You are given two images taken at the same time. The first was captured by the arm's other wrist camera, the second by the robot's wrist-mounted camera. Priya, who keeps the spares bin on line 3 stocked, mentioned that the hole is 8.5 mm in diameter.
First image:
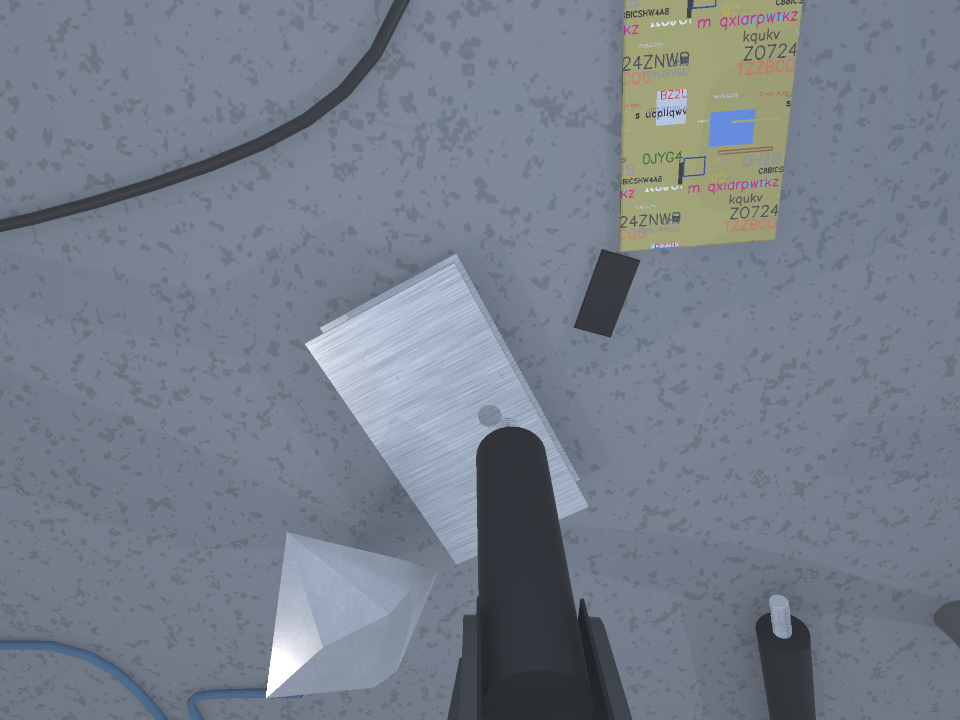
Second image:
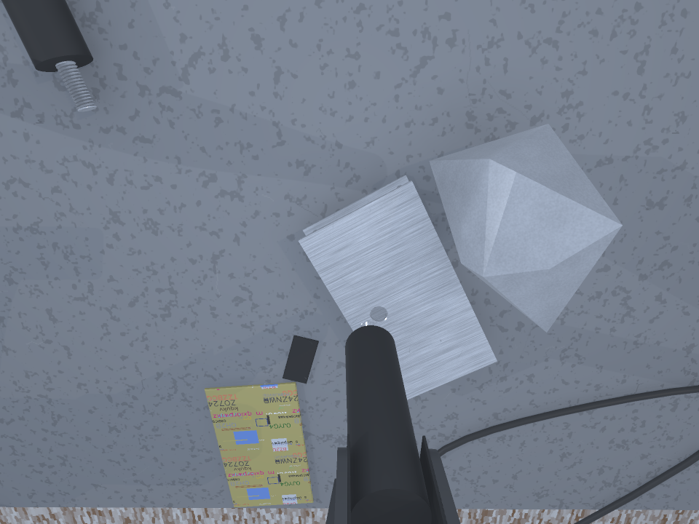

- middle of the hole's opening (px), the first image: (489, 416)
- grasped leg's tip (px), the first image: (508, 426)
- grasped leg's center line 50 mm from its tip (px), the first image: (517, 522)
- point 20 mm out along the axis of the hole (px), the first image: (491, 443)
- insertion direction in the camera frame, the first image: [-0.01, -0.35, 0.94]
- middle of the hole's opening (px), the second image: (378, 314)
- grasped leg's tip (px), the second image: (367, 327)
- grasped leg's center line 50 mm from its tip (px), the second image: (375, 392)
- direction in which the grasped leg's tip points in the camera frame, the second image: [-0.01, -0.31, 0.95]
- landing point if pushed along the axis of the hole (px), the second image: (366, 317)
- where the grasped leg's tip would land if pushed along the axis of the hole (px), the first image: (506, 413)
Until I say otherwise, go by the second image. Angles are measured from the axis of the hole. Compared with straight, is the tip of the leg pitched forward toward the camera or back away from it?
The tip is pitched back away from the camera.
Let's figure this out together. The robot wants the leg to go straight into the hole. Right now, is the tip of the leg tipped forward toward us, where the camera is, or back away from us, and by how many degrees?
Back away from us, 2 degrees.
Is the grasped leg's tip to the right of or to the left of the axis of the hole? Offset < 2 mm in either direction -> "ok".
left
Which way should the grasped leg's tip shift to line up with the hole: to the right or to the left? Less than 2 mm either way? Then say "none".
right
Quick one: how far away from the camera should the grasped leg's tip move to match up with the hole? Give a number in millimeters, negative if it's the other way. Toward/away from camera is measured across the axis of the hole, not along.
-0.5
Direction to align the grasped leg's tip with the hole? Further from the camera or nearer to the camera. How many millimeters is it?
nearer, 0.5 mm
